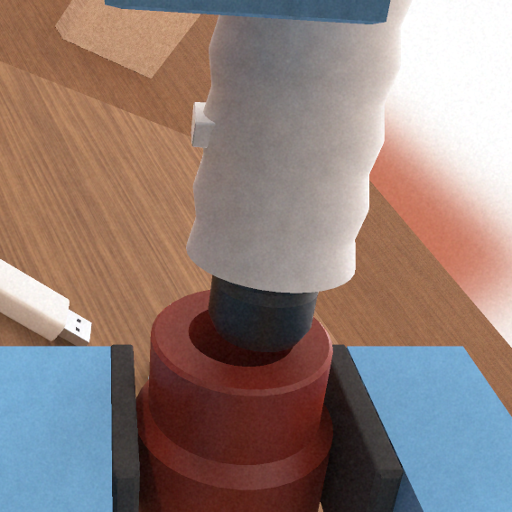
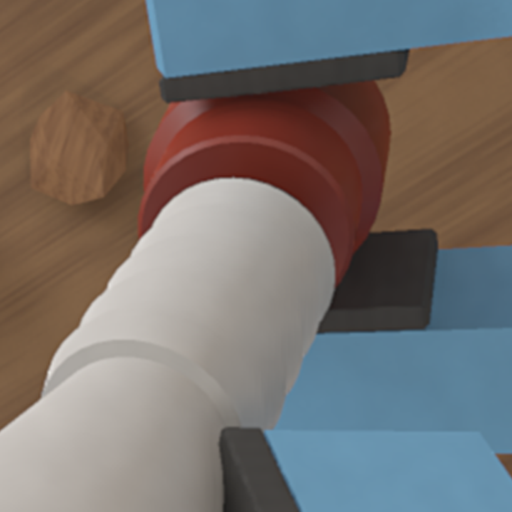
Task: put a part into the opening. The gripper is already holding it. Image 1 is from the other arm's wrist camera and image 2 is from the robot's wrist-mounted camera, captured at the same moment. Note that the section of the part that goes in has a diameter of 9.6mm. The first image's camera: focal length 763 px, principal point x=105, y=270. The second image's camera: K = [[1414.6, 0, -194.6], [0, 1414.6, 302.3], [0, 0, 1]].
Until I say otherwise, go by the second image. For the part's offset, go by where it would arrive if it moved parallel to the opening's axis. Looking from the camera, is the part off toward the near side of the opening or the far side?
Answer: Near side
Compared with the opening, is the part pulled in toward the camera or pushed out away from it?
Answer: Pulled in
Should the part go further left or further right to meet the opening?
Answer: left
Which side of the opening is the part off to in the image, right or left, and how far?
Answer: Right, 1.2 mm
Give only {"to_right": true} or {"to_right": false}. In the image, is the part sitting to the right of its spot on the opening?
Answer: {"to_right": true}
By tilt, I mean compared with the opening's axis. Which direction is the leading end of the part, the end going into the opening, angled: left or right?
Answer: right
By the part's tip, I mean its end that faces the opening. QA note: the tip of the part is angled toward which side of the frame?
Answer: Right
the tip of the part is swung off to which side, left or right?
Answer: right
